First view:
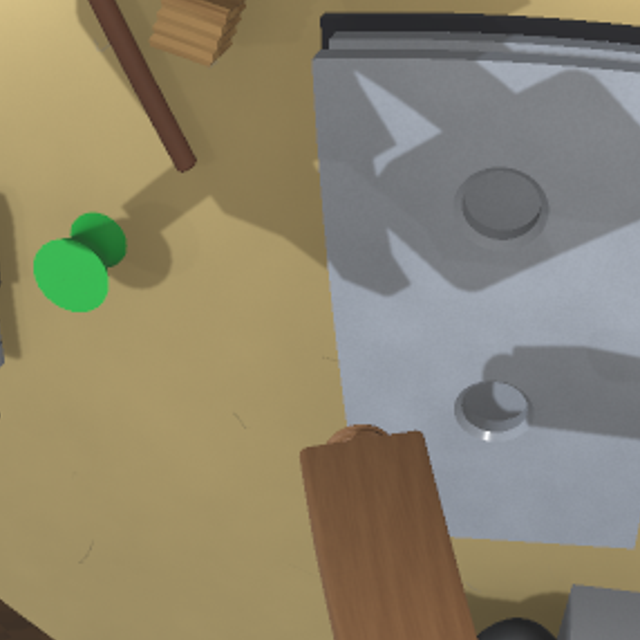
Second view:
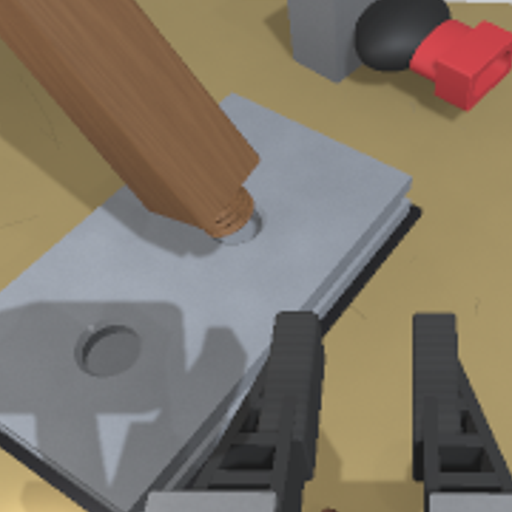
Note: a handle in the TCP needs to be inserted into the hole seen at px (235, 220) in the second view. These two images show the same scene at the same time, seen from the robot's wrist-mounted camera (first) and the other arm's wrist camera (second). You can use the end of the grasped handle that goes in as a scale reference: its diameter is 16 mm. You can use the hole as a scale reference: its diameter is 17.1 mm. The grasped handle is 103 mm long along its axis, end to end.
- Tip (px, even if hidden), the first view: [359, 455]
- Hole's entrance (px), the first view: [493, 412]
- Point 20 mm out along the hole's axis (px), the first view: [486, 467]
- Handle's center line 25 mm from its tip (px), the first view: [375, 528]
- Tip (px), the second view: [229, 215]
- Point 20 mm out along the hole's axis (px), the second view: [226, 180]
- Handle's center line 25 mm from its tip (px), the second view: [176, 151]
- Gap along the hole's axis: 41.5 mm
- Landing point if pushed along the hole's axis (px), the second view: [250, 301]
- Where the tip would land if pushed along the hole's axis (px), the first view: [393, 334]
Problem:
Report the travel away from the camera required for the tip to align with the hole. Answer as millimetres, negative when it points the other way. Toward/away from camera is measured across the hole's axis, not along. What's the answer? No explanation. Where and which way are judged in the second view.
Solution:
33.7
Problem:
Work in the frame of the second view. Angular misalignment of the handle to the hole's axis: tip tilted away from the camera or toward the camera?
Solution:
Toward
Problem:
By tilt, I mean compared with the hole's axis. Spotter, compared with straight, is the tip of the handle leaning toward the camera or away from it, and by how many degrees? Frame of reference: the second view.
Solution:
Toward the camera, 8°
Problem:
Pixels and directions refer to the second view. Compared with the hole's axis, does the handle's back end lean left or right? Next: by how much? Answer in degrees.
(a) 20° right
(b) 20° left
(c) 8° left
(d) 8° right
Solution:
b
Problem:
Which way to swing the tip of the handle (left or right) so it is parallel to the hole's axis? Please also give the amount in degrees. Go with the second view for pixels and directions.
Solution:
20° left
